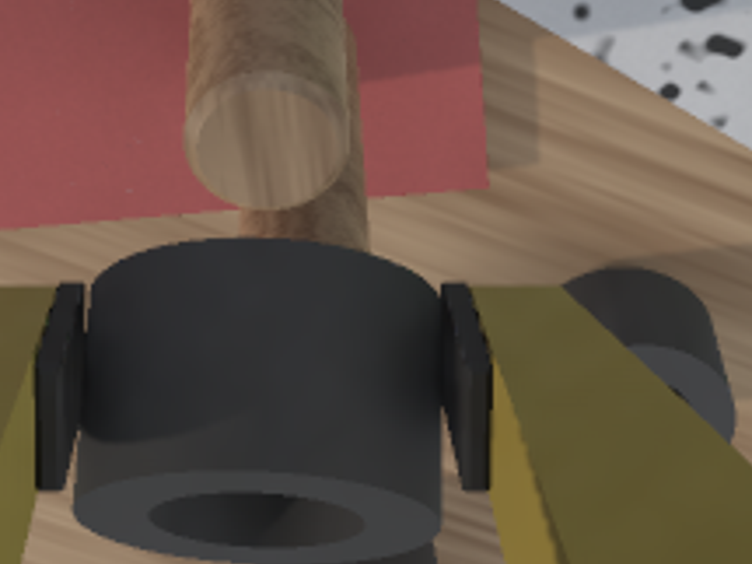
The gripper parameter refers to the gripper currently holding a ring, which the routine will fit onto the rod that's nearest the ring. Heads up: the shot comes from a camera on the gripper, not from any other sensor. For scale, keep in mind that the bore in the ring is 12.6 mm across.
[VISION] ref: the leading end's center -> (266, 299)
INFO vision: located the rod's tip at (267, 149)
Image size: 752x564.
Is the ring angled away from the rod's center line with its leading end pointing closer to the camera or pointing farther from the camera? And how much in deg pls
33 deg closer

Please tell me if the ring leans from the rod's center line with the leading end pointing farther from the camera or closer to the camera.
closer

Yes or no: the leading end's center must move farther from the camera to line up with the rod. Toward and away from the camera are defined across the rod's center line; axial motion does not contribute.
yes

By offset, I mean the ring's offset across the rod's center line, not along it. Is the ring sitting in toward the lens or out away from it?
in
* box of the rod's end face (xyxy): [196, 89, 337, 207]
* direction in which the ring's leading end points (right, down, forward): [0.04, -0.89, 0.45]

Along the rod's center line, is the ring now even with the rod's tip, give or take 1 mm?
no
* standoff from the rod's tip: 18 mm
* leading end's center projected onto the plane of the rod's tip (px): (265, 133)
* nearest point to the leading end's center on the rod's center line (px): (267, 316)
